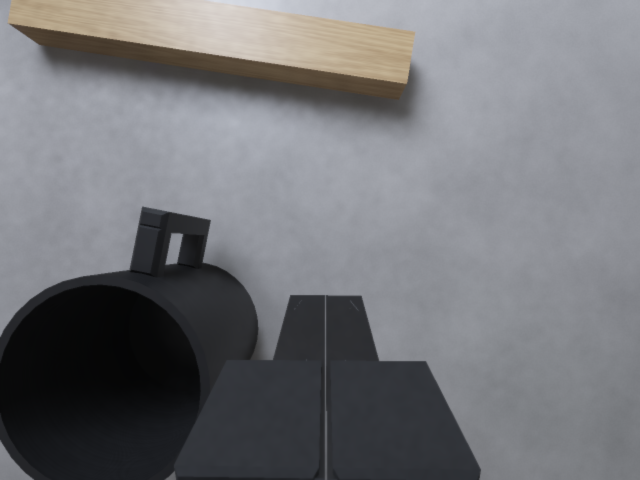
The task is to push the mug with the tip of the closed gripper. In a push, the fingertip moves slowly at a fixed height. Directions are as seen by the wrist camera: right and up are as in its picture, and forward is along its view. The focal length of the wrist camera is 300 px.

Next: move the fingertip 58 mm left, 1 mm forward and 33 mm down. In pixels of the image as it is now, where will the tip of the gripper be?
(177, 399)

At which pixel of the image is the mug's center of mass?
(167, 334)

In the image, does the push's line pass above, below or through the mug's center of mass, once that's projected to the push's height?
Below it

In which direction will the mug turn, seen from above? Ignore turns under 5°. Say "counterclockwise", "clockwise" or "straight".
clockwise

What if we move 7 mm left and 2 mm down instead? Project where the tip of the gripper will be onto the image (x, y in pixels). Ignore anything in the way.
(308, 323)

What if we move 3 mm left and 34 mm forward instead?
(318, 299)

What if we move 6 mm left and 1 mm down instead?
(311, 319)

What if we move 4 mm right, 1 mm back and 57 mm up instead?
(336, 171)
